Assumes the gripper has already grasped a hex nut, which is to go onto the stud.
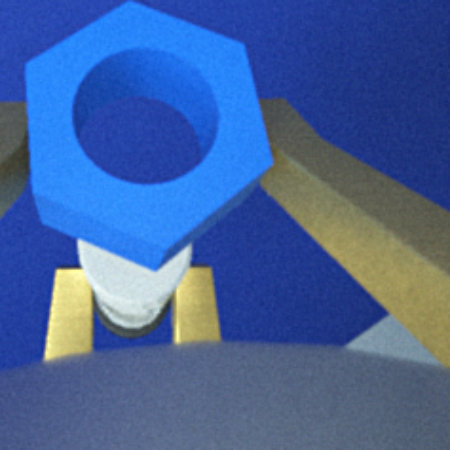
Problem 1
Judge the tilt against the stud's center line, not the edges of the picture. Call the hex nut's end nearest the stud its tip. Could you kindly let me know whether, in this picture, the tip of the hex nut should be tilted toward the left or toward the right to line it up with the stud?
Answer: The tip should be tilted toward the right.
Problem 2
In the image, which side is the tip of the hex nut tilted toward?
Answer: Left
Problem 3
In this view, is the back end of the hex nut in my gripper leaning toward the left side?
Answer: No
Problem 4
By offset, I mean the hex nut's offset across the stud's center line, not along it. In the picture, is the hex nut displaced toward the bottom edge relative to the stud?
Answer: No
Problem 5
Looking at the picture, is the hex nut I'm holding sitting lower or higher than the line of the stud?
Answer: higher
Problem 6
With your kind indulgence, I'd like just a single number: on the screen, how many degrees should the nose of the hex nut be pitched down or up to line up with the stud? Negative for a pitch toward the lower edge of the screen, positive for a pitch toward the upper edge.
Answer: +2°
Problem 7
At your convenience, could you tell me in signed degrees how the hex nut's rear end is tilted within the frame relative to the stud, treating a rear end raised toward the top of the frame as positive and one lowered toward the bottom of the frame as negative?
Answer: +2°
